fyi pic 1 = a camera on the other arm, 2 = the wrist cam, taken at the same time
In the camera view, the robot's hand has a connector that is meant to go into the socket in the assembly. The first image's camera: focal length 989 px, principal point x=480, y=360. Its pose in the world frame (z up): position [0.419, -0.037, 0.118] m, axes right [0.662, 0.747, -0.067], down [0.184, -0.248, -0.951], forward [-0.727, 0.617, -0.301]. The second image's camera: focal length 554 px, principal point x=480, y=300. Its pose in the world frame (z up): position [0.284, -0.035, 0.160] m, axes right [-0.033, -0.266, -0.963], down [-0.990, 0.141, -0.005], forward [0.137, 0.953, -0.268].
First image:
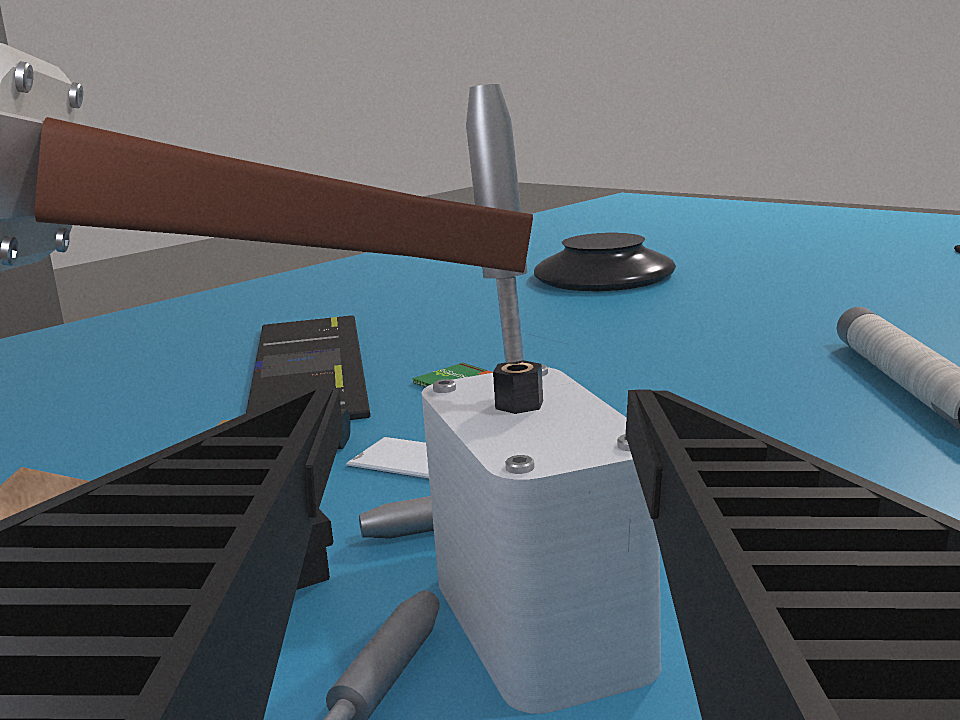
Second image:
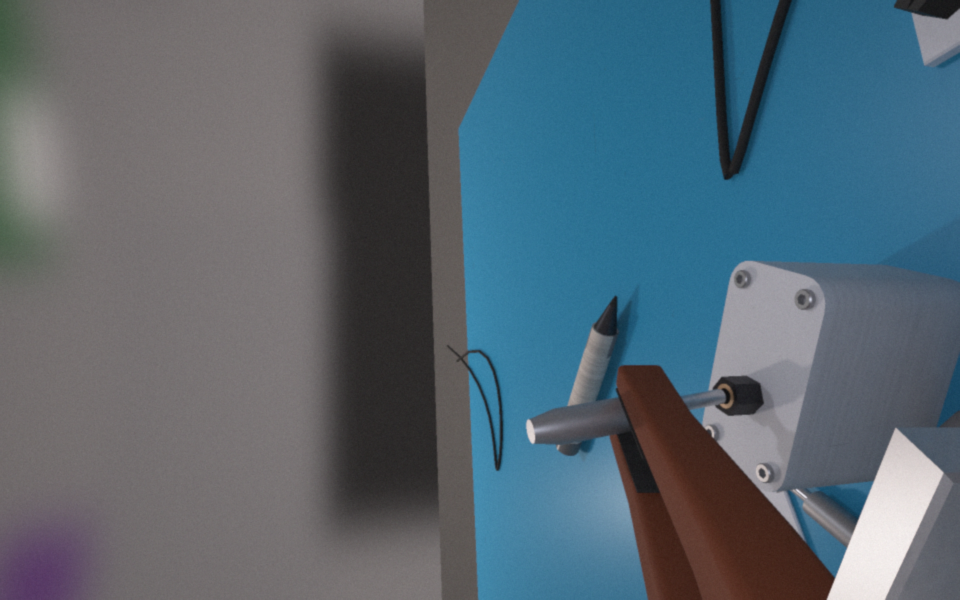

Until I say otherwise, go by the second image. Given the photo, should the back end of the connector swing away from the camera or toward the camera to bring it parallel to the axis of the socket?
Toward
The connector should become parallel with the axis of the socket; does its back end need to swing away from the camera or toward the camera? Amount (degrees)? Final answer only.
3° toward
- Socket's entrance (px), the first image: x=517, y=367
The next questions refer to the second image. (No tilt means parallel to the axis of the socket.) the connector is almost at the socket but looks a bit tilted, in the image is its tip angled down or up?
its tip is angled up.
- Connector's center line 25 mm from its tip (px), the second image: x=639, y=411
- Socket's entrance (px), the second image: x=724, y=396
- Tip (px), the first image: x=515, y=362
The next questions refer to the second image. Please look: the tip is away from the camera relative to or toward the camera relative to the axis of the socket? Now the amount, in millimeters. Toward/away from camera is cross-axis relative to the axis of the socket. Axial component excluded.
0.6 mm toward
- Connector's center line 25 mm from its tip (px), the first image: x=501, y=240
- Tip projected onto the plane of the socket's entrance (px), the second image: x=726, y=395
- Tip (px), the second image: x=722, y=396
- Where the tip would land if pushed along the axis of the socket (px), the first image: x=515, y=368
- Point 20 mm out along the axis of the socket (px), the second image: x=660, y=399
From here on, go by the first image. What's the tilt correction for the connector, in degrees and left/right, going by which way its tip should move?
3° left
